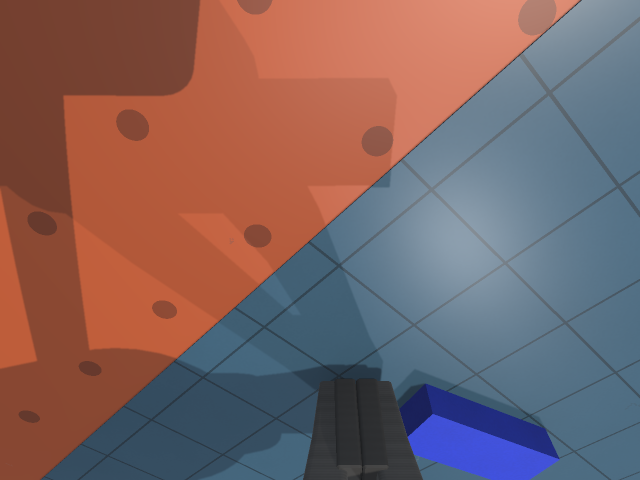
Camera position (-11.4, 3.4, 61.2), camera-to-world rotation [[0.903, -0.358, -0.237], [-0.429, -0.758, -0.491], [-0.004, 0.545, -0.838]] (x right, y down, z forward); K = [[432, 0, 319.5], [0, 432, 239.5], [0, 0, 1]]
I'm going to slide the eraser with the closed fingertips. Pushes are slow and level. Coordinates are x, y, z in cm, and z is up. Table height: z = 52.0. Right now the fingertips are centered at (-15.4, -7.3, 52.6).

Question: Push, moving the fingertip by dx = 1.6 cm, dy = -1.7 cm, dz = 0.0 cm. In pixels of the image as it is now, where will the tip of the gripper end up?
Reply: (422, 414)

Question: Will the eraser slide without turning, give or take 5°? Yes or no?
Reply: Yes
